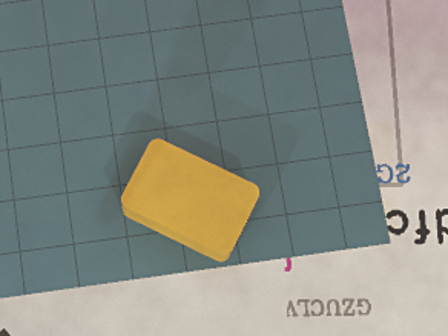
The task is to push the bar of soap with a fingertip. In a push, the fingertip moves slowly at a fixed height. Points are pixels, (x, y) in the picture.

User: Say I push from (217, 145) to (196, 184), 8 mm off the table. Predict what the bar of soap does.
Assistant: It slides along with almost no turn.
